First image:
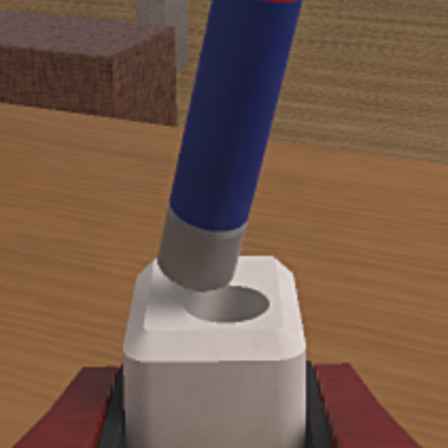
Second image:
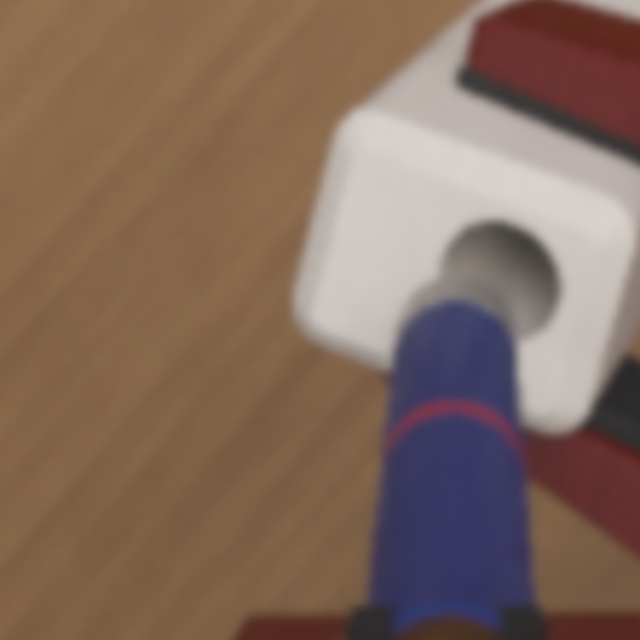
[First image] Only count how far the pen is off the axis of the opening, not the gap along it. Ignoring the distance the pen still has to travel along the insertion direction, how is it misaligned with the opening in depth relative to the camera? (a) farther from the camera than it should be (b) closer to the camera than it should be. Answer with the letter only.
a

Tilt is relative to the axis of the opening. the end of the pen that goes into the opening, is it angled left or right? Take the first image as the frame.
left

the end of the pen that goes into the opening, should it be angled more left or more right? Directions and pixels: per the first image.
right

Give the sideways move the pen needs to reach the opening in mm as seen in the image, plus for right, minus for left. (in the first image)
+3.6 mm

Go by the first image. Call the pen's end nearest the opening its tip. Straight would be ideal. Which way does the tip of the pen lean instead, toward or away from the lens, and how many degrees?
Away from the lens, 14°
